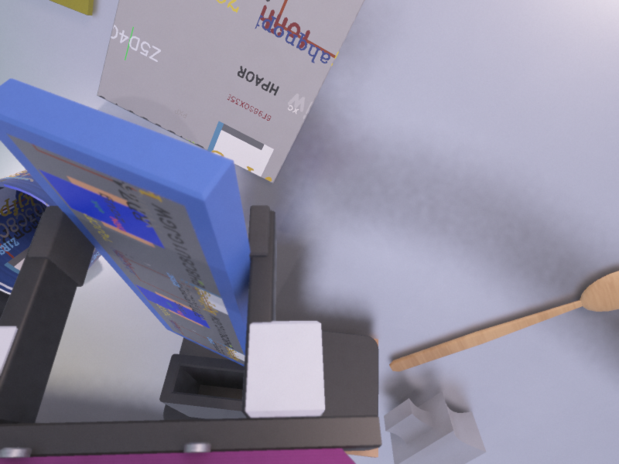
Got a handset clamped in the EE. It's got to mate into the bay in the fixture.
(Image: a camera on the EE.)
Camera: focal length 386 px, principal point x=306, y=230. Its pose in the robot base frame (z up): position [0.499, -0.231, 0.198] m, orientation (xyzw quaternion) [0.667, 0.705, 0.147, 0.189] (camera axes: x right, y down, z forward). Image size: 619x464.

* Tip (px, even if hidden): x=217, y=342
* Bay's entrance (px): x=232, y=384
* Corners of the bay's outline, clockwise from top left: x=179, y=365, x=290, y=377, x=287, y=404, x=172, y=391
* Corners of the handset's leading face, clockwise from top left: x=179, y=314, x=267, y=355, x=258, y=371, x=169, y=329
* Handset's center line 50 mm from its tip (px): x=196, y=304
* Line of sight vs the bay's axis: 13.0°
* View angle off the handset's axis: 18.6°
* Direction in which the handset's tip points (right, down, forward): [-0.04, 0.52, 0.85]
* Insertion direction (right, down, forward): [-0.03, 0.53, 0.85]
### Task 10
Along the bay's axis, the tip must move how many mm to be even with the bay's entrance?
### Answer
Hard to tell when looking along the axis: about 0 to 11 mm. A side view would settle it.
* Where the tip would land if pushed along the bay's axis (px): x=217, y=342
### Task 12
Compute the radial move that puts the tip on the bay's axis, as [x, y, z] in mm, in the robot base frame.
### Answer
[9.6, 10.4, 15.6]
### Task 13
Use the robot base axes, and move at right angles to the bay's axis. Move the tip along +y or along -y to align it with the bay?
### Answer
+y
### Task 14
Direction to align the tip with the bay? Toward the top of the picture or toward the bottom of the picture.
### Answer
Down
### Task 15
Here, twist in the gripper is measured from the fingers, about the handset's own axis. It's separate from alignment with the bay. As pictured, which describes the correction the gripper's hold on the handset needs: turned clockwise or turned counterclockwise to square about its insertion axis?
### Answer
It needs to be turned counterclockwise.
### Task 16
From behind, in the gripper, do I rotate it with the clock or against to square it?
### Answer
against
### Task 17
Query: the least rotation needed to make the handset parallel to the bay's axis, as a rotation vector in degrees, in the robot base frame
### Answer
[0, 0, 0]
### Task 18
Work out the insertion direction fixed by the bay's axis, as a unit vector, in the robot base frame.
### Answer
[0.86, -0.03, -0.51]
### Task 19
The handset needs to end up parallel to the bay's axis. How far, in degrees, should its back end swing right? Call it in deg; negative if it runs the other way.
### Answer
-0.2
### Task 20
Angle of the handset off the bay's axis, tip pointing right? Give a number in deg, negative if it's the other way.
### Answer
-0.2
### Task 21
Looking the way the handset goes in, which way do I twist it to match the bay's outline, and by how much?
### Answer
Counterclockwise, 18.0°
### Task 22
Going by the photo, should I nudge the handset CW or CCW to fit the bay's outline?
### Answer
Nudge it 18.0° CCW.
